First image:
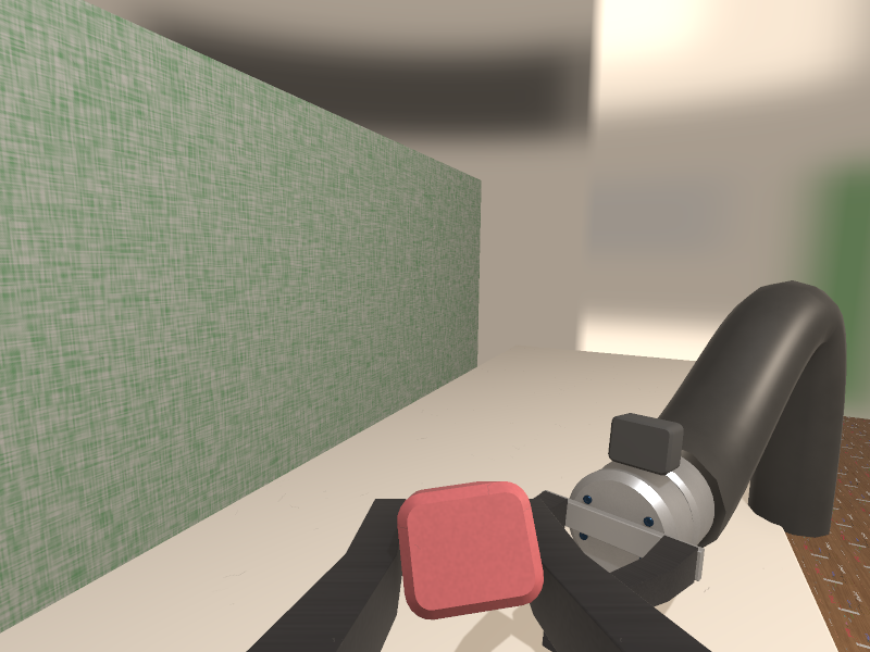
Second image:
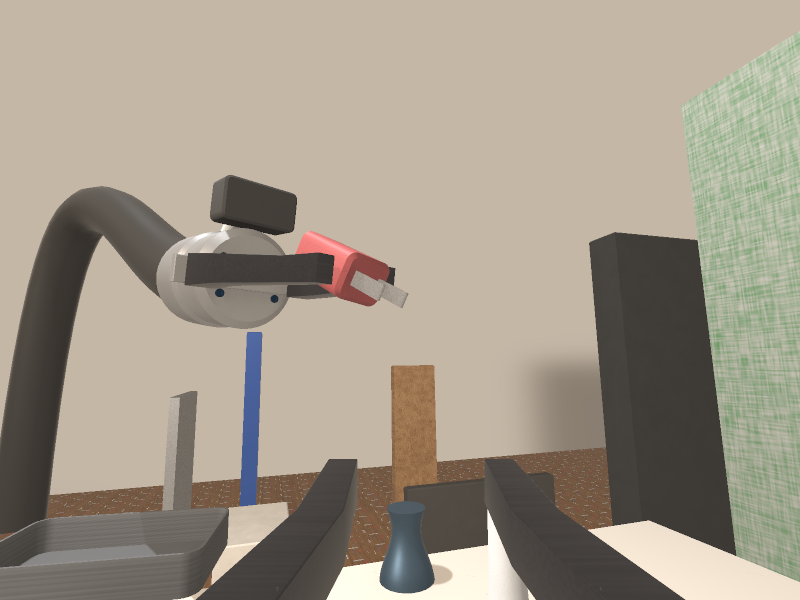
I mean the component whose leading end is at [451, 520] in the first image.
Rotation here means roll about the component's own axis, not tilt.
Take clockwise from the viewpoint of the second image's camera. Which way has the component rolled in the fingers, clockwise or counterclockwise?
clockwise

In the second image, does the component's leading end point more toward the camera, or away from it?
toward

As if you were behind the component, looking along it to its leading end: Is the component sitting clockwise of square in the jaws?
no
